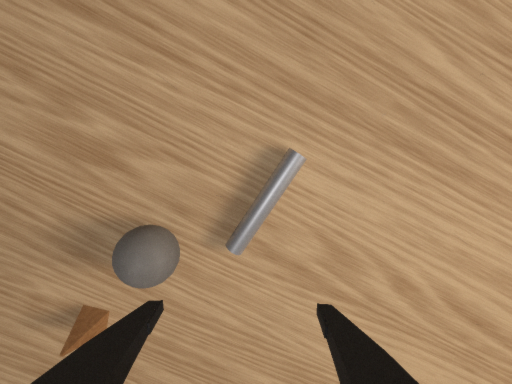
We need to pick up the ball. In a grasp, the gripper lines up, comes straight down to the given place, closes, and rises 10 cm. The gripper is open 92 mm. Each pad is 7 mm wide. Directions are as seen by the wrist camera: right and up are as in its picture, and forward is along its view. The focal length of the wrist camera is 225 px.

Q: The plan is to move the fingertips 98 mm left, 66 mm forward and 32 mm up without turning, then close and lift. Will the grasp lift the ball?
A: No.

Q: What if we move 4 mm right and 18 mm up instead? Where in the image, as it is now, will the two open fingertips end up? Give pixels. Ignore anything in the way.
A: [170, 274] and [323, 277]

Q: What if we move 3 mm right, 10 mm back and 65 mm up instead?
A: [161, 198] and [326, 200]

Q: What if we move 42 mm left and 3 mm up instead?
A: [93, 299] and [246, 302]

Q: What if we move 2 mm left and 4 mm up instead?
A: [160, 297] and [313, 300]
